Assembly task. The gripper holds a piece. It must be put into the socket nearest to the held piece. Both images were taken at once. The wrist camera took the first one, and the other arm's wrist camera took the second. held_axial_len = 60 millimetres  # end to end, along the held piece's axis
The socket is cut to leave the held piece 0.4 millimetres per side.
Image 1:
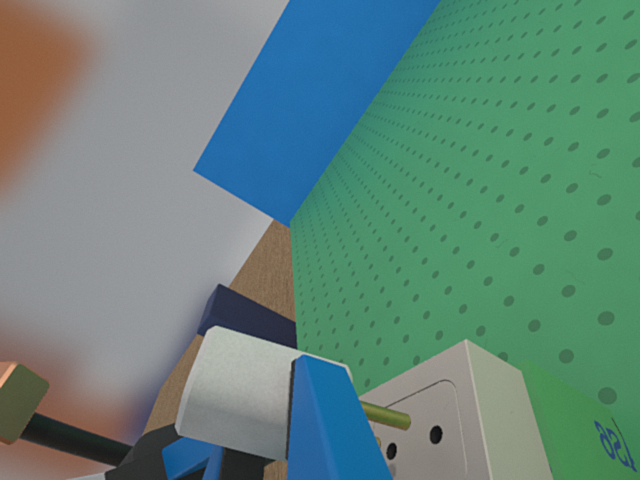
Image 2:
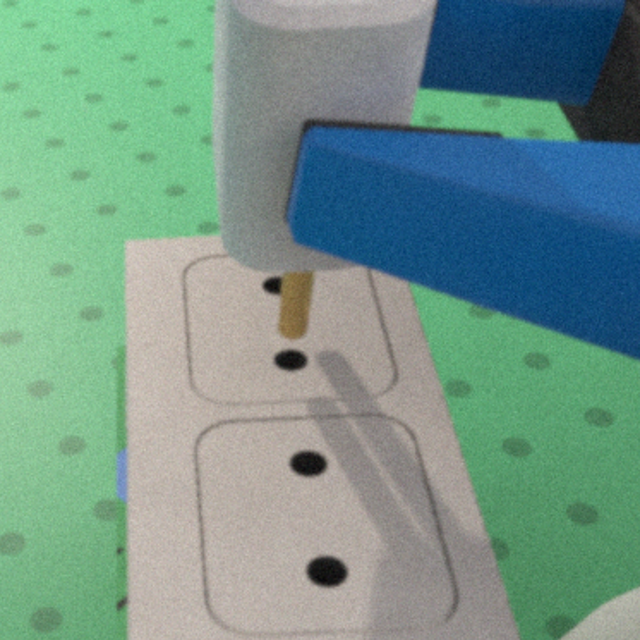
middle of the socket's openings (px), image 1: (412, 443)
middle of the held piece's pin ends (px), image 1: (392, 434)
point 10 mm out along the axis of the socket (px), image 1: (387, 431)
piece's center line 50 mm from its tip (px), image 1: (228, 388)
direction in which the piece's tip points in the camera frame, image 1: [0.94, 0.32, 0.14]
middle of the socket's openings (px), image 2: (284, 321)
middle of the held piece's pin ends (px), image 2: (286, 279)
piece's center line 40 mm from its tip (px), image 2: (308, 69)
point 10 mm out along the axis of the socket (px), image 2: (286, 268)
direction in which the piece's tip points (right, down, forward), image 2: [0.05, 0.55, 0.83]
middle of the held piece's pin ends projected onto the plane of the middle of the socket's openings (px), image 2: (284, 321)
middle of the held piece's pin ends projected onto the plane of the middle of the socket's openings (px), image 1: (412, 443)
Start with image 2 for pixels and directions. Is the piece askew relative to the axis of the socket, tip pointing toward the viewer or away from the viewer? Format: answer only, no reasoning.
away
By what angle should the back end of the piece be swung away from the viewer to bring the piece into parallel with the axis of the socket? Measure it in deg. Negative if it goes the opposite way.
+14
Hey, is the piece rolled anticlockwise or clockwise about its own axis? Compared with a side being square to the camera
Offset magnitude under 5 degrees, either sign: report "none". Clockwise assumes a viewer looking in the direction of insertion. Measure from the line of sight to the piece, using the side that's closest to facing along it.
anticlockwise
